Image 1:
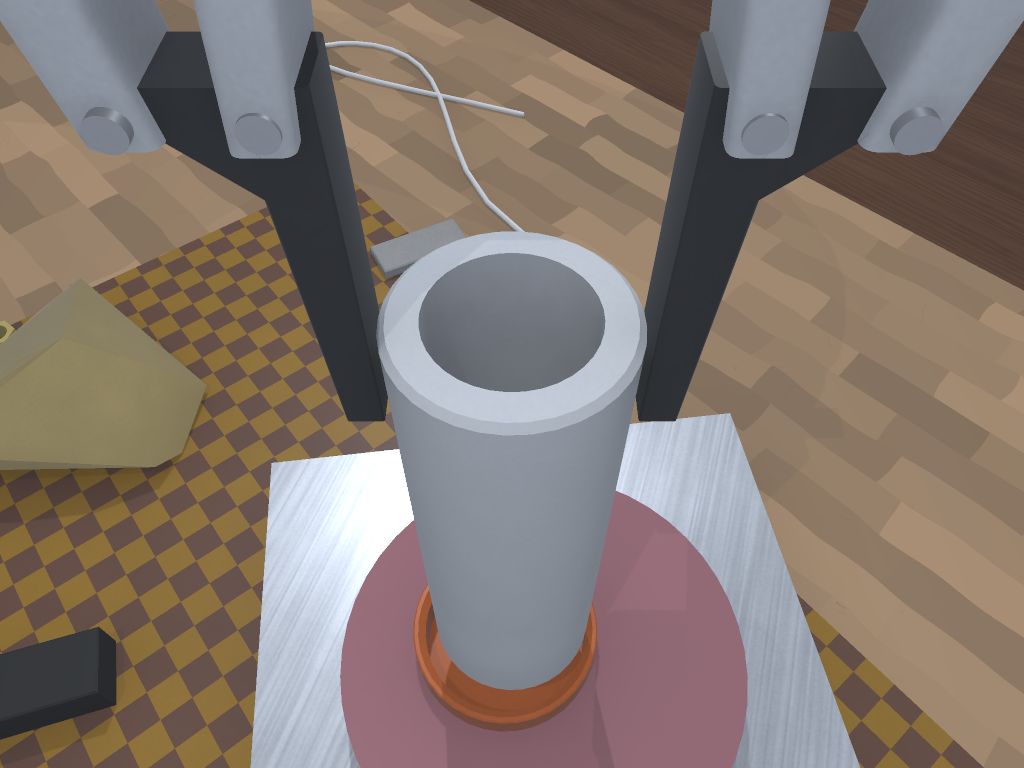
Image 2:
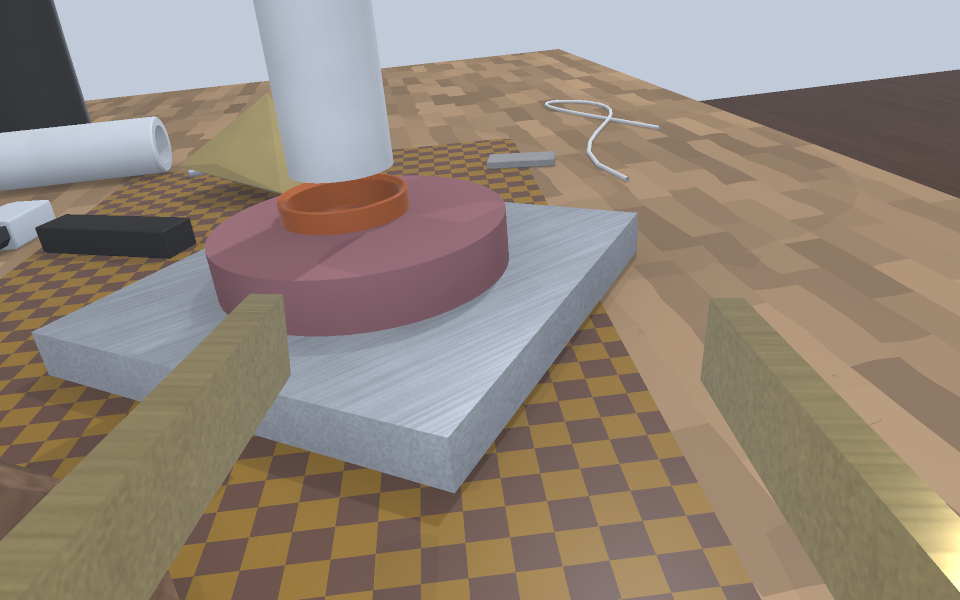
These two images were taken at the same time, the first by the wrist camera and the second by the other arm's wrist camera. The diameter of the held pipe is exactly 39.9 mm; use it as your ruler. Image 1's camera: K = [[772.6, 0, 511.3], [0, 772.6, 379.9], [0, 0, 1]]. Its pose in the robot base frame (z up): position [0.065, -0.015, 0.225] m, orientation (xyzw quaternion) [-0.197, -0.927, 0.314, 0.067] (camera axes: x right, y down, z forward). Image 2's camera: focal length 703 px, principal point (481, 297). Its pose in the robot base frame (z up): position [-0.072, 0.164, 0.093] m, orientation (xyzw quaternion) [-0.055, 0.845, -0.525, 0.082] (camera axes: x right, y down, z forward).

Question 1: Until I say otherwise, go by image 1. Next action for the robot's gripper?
Move the held pipe 2 mm left. Then slide it straight in.
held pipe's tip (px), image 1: (511, 612)
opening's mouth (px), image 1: (505, 625)
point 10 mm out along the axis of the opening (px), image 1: (505, 611)
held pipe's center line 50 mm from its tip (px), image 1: (511, 525)
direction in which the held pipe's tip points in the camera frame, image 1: [0.00, 0.61, 0.79]
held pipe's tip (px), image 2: (341, 167)
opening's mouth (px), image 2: (342, 191)
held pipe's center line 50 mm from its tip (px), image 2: (318, 28)
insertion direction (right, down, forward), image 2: [0.08, 0.90, 0.44]
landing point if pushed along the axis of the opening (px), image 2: (345, 191)
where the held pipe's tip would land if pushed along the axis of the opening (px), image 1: (511, 625)
